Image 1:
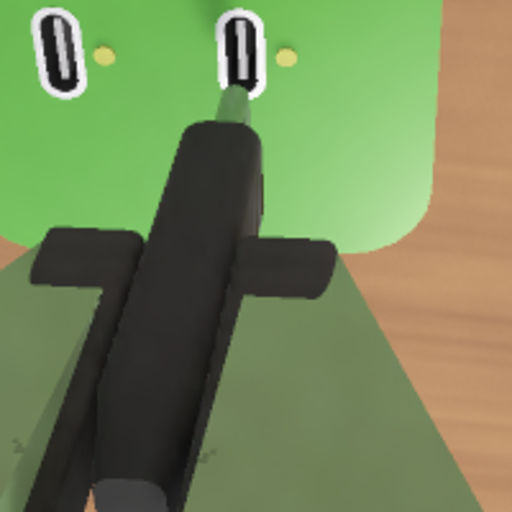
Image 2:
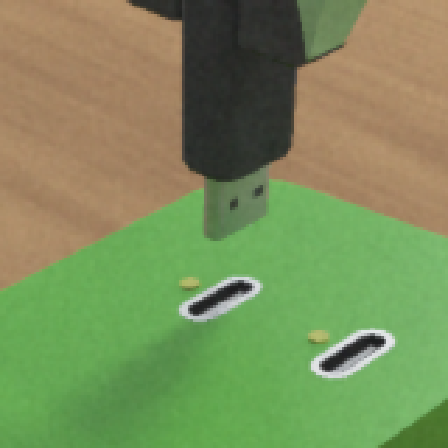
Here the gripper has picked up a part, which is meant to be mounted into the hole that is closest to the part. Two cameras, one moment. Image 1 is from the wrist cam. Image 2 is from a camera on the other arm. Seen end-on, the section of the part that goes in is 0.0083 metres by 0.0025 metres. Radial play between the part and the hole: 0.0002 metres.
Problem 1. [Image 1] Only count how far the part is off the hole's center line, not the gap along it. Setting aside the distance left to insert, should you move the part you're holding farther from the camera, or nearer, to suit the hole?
Nearer

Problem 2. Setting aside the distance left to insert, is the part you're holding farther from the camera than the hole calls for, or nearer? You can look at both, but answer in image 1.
Farther

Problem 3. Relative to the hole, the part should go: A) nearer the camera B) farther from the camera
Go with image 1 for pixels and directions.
A

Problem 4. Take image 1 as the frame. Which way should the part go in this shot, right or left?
It should go left.

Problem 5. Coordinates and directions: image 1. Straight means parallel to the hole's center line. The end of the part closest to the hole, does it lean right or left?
It leans right.

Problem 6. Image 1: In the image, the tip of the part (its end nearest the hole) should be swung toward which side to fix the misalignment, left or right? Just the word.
left

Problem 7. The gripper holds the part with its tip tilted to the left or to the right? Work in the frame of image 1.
The tip is tilted to the right.
